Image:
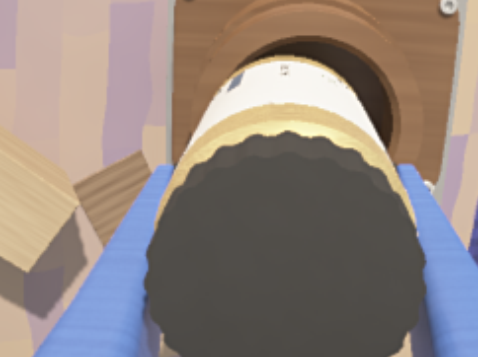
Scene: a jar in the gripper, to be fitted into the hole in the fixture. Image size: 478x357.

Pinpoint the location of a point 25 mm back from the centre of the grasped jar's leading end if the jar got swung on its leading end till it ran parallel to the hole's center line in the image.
[285, 166]
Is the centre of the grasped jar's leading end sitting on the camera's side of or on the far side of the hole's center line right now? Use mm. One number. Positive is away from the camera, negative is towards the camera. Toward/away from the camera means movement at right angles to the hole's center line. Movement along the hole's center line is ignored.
0.6
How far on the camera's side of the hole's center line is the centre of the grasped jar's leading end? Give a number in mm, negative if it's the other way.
-0.6
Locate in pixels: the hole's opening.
[307, 128]
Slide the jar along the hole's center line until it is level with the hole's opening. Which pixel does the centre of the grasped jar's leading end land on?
[285, 131]
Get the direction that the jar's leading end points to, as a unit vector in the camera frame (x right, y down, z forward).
[0.00, -0.27, 0.96]
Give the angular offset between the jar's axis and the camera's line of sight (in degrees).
15
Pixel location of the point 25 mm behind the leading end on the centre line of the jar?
[285, 161]
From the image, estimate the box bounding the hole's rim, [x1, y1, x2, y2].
[221, 42, 394, 208]
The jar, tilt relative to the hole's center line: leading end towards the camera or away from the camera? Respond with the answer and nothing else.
away
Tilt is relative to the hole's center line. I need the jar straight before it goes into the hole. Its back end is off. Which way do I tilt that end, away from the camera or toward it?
Away from the camera.
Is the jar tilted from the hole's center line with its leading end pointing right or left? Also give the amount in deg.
0°
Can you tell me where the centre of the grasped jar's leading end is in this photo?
[285, 135]
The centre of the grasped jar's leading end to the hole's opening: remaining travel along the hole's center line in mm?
3.6 mm
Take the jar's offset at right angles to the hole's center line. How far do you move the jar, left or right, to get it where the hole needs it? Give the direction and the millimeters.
6.4 mm right
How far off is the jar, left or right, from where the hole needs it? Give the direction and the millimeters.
6.4 mm left
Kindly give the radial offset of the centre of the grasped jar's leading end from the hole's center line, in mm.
6.5
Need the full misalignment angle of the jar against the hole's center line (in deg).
3
